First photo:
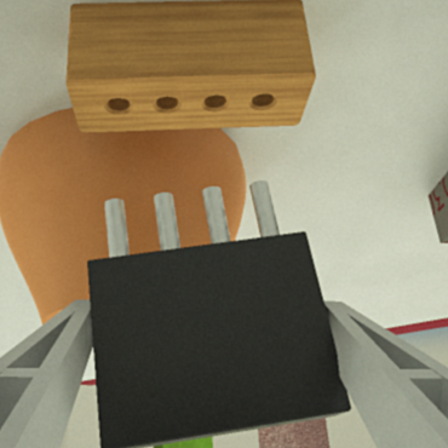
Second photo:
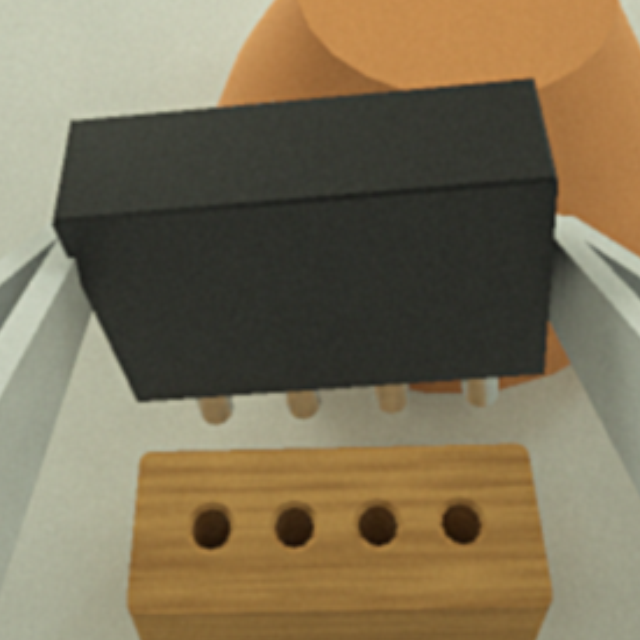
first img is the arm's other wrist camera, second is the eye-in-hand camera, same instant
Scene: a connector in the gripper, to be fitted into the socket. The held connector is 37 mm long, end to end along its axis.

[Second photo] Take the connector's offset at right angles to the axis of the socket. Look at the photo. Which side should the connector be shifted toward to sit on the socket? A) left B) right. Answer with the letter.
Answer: A
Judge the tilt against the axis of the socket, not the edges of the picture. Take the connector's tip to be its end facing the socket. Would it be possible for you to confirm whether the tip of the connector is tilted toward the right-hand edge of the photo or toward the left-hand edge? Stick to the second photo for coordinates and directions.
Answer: It is tilted toward the right-hand edge.
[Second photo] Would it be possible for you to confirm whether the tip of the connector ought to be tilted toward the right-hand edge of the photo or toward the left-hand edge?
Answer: It ought to be tilted toward the left-hand edge.
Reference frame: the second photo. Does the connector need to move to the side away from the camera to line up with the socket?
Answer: No
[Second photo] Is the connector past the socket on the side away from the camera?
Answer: Yes
